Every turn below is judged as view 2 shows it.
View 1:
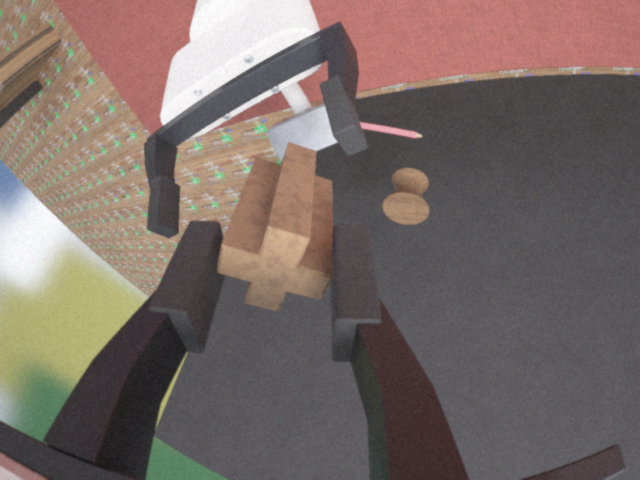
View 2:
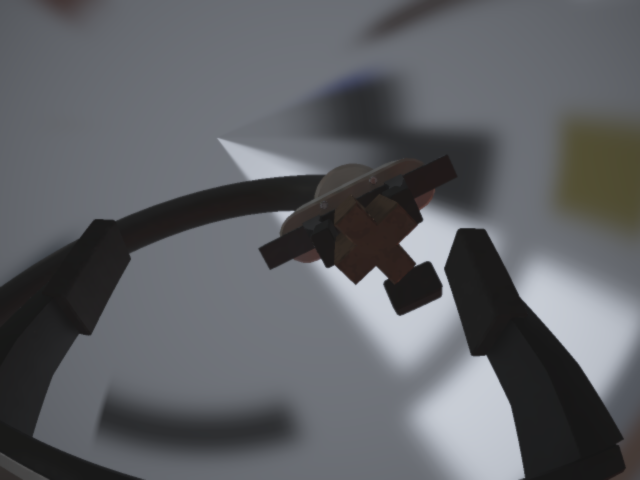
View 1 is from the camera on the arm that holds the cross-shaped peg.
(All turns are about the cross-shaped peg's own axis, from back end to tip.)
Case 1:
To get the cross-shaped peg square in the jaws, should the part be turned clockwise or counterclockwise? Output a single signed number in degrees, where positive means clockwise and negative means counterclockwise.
19
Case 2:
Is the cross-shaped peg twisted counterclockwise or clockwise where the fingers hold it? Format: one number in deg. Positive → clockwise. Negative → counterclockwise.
-19
